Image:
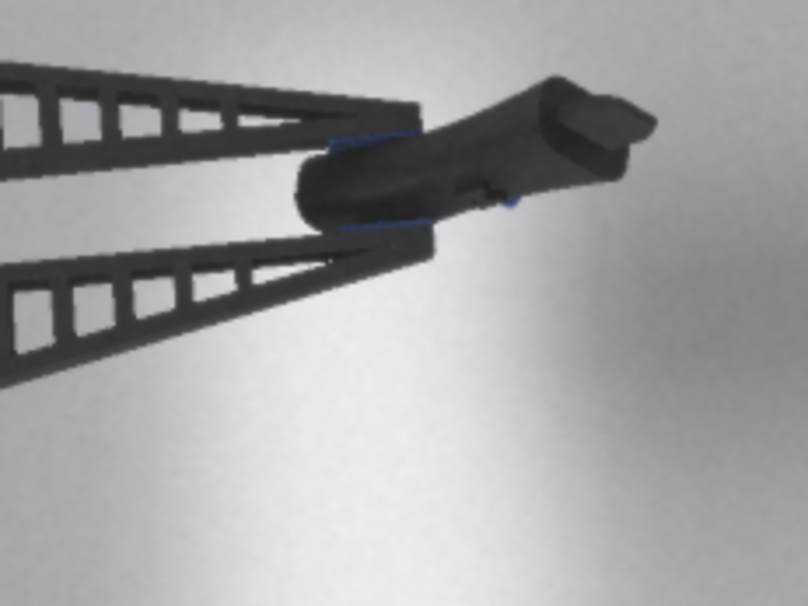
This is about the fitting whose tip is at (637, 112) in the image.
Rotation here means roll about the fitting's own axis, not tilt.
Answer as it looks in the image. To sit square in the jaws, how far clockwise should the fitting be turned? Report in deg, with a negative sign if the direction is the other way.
-20
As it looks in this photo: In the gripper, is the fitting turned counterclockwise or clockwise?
clockwise
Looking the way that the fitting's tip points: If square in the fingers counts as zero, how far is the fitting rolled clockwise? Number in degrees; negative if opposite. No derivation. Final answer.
-20
